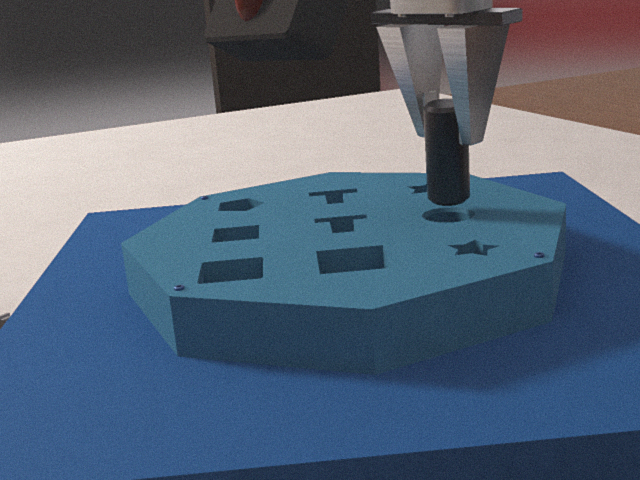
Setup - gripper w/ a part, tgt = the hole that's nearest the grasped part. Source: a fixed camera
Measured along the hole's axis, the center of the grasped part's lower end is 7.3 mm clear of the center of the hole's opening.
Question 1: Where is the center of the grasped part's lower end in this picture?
(448, 199)
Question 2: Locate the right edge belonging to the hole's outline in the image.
(471, 214)
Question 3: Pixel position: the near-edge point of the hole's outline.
(448, 221)
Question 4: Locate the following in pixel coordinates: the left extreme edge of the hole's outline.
(425, 215)
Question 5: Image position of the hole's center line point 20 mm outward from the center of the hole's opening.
(447, 178)
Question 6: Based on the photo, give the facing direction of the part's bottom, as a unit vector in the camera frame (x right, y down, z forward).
[0.09, 0.91, 0.40]
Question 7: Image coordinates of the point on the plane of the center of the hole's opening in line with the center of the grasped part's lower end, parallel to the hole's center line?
(449, 212)
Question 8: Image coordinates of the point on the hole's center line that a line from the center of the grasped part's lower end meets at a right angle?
(447, 201)
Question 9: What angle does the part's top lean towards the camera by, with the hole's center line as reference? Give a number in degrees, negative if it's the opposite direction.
5
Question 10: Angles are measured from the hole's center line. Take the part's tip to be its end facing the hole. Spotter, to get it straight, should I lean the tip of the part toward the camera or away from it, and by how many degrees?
Toward the camera, 5°
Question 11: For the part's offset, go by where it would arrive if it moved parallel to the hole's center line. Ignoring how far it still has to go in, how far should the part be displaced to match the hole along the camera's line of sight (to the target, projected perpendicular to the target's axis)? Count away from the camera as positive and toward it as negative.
-4 mm
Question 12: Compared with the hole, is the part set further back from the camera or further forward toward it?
Further back
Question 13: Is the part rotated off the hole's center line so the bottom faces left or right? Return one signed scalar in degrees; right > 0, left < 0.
0
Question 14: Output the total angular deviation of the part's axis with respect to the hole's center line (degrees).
6°
